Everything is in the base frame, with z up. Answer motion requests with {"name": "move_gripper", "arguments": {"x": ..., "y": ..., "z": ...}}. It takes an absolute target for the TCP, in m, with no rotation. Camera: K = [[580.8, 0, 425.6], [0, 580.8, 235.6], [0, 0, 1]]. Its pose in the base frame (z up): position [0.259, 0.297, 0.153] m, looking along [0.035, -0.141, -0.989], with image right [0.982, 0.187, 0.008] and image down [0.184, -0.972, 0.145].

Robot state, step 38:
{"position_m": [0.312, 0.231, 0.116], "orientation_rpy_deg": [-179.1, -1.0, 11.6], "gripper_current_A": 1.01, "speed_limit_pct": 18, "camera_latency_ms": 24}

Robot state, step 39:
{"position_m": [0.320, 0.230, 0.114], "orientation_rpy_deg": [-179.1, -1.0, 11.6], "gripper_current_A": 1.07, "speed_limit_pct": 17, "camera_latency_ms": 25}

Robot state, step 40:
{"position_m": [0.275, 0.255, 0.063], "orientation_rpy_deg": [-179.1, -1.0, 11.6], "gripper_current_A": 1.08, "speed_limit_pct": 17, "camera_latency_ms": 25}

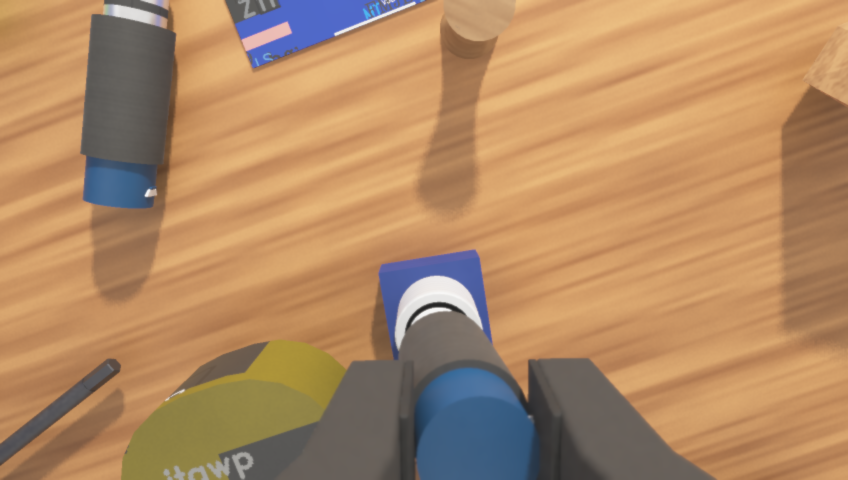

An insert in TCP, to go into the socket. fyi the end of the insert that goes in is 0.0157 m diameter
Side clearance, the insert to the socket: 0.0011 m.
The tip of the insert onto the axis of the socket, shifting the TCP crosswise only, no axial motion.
{"name": "move_gripper", "arguments": {"x": 0.275, "y": 0.255, "z": 0.063}}
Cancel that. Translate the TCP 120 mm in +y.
{"name": "move_gripper", "arguments": {"x": 0.275, "y": 0.375, "z": 0.063}}
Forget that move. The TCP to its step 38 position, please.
{"name": "move_gripper", "arguments": {"x": 0.312, "y": 0.231, "z": 0.116}}
